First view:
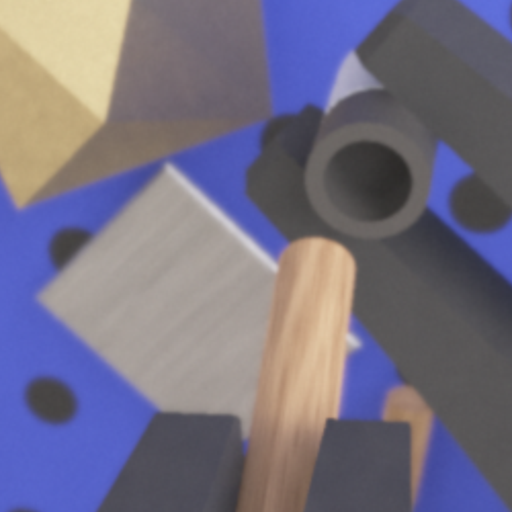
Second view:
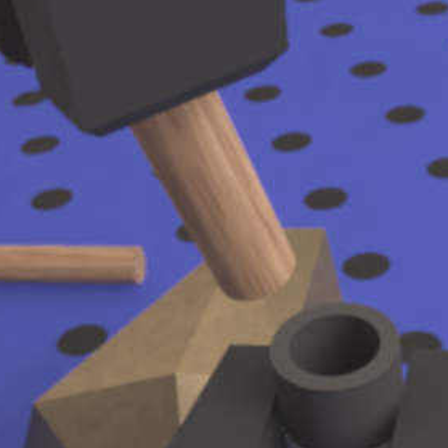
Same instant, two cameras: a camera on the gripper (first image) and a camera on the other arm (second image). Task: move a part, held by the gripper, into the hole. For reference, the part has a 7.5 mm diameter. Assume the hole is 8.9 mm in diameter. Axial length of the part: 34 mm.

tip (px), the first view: (316, 267)
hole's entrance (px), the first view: (367, 181)
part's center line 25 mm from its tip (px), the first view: (288, 463)
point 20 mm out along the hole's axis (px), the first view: (343, 276)
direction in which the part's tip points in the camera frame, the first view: [0.13, -0.72, 0.68]
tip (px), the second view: (256, 269)
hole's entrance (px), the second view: (334, 344)
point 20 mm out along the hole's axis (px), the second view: (311, 170)
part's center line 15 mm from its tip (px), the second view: (195, 152)
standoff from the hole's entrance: 9 mm
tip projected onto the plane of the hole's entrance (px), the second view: (269, 344)
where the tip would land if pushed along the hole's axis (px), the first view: (328, 224)
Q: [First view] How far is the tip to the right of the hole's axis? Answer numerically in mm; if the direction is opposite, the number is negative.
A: -3
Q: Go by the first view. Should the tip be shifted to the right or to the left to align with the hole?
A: right
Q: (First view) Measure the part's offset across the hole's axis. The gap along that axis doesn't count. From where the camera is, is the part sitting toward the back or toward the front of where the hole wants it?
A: back
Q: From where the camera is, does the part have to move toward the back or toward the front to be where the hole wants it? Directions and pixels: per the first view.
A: front
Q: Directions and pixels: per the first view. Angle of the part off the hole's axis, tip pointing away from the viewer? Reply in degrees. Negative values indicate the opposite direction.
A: -13
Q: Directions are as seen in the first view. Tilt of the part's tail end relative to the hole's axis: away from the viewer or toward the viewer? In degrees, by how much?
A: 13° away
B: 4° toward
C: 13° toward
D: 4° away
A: A
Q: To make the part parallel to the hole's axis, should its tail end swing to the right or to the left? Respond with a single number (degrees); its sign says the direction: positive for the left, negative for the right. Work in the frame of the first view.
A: 5
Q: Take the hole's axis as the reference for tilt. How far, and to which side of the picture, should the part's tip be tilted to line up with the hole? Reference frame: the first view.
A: 5° to the right
